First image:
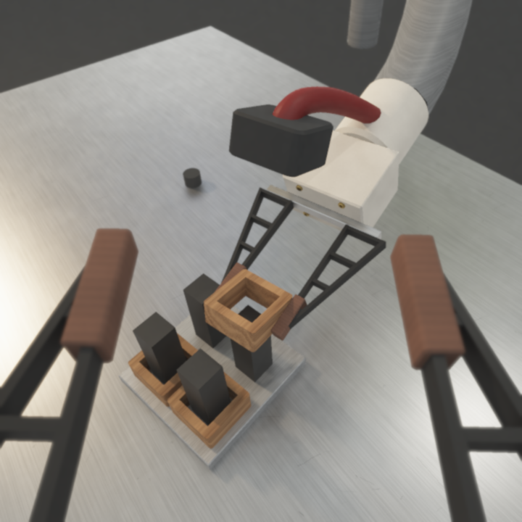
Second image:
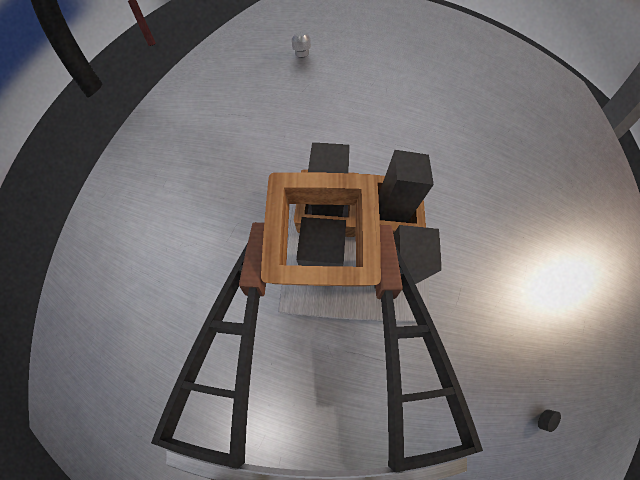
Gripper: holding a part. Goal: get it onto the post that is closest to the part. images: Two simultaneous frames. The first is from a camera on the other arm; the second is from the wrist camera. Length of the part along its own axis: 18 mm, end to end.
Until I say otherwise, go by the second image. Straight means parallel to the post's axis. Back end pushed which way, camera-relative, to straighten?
Away from the camera.
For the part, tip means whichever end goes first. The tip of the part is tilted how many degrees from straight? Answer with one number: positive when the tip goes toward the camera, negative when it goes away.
-8°
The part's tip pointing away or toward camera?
away
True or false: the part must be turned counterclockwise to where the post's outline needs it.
False
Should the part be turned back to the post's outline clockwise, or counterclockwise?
clockwise
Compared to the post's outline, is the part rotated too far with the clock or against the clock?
against
